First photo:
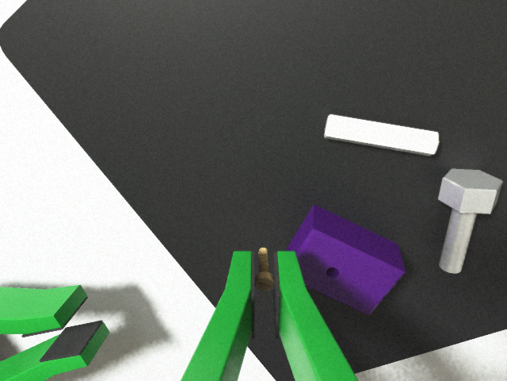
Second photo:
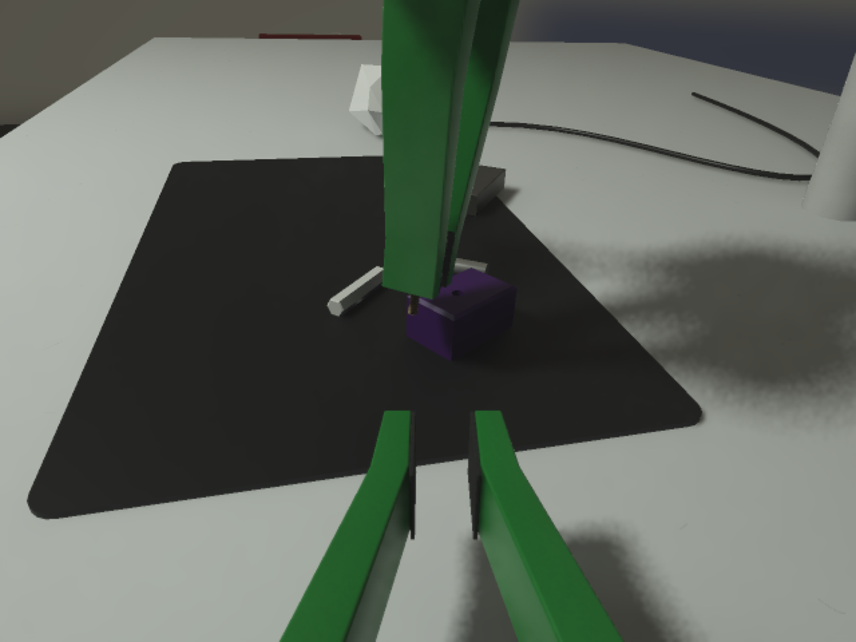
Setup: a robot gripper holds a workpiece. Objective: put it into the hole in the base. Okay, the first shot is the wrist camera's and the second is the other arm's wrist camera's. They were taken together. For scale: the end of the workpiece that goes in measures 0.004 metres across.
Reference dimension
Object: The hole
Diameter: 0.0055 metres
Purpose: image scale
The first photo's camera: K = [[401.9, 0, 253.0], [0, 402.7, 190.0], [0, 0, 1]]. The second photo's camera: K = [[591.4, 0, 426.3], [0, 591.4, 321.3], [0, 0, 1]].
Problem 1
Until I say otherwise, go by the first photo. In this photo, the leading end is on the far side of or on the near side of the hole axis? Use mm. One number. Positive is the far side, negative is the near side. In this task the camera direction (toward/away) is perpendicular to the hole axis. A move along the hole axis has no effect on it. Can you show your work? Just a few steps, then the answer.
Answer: The first photo: leading end at (263, 251), hole at (332, 272)
The second photo: leading end at (412, 313), hole at (457, 293)
Let g be the gap along the axis, d the offset away from the first photo's camera, and s the offset to the right in the first photo
s ≈ -30.2 mm
In the first photo it looks -8.6 mm out along the axis: 0.62 g + 0.78 d + 0.11 s = -8.6
In the second photo it looks -9.6 mm out along the axis: 0.88 g - 0.15 d + 0.45 s = -9.6
Solving: g = 3.0 mm, d = -9.1 mm
Answer: -9.1
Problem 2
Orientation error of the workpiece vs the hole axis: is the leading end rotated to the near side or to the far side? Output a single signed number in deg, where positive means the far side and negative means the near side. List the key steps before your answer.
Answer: Leading end at (263, 251)
20 mm back along its center line: (264, 284)
If it were straight, that would be at (256, 281)
The difference has a component of 2.0 px to the far side
At about 2.06 px/mm, that's 2.0 / 2.06 = 1.0 mm
Its tail end leans asin(1.0 / 20) = 3° that way, so its leading end points to the near side
Answer: -3
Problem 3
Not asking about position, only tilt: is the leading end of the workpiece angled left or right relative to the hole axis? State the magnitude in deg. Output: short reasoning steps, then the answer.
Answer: Leading end at (263, 251)
20 mm back along its center line: (264, 284)
If it were straight, that would be at (256, 281)
The difference has a component of 8.3 px right
At about 2.62 px/mm, that's 8.3 / 2.62 = 3.2 mm
Its tail end leans asin(3.2 / 20) = 9° that way, so its leading end points left
Answer: Left, 9 degrees
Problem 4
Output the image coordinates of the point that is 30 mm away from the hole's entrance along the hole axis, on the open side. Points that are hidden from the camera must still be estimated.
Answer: (333, 324)
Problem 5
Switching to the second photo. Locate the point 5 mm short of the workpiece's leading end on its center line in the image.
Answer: (414, 302)
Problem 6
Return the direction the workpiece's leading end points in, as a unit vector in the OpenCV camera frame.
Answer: [-0.14, 0.91, 0.40]
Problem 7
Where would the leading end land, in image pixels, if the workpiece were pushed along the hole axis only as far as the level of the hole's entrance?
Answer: (412, 319)
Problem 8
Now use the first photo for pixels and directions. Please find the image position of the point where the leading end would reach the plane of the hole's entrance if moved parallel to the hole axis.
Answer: (264, 246)
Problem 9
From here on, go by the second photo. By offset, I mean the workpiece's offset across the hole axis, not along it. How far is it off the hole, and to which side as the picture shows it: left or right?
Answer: 19.1 mm to the left
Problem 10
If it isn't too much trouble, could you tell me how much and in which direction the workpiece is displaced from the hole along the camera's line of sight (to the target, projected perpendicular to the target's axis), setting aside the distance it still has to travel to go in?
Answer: 25.2 mm toward the camera
